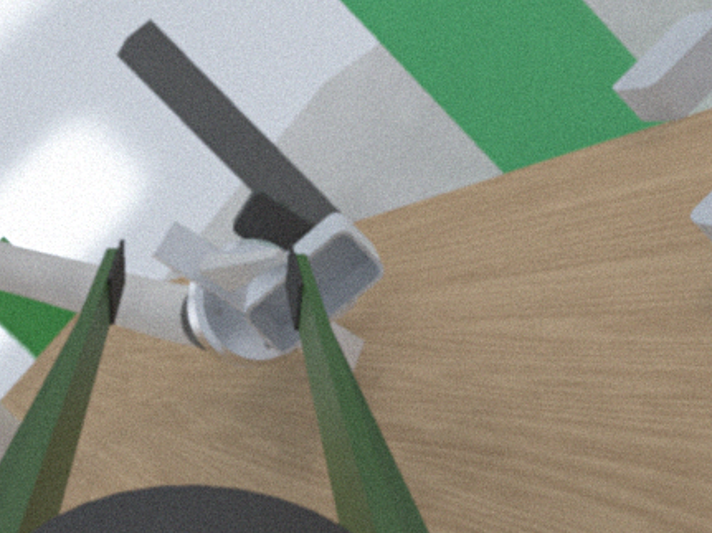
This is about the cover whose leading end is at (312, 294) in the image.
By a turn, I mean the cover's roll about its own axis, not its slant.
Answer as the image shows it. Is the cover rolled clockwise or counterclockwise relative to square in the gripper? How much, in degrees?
Clockwise, 13°
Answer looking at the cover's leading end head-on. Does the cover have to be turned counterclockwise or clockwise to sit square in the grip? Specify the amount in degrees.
Counterclockwise, 13°
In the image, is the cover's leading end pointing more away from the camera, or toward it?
Toward
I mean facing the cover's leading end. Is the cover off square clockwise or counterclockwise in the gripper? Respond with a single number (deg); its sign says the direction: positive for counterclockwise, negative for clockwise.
-13
